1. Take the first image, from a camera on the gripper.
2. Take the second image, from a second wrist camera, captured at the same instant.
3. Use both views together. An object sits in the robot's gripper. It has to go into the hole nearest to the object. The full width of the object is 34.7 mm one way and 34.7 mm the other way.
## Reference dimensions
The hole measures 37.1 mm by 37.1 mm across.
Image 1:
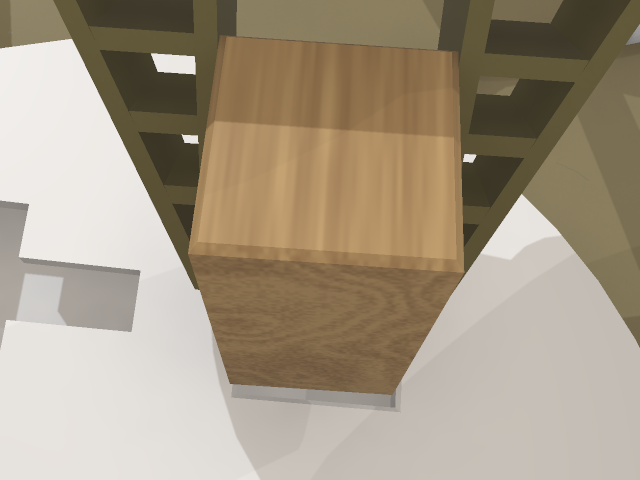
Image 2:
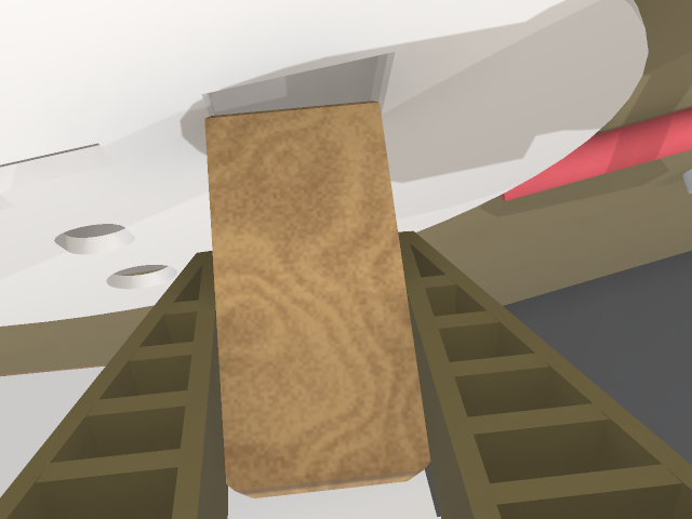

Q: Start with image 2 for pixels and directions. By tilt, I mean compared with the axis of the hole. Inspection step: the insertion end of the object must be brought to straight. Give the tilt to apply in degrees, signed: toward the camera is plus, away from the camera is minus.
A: 8.5°
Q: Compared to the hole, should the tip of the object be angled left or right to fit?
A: Left.
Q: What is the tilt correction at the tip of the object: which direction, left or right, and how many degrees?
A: Left, 7.4°
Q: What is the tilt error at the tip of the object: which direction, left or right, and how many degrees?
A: Right, 7.4°
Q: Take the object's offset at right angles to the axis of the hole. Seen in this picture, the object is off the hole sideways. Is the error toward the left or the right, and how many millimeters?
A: Toward the left, 3.0 mm
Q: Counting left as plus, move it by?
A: -3.0 mm
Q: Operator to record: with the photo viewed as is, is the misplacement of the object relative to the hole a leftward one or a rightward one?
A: Leftward
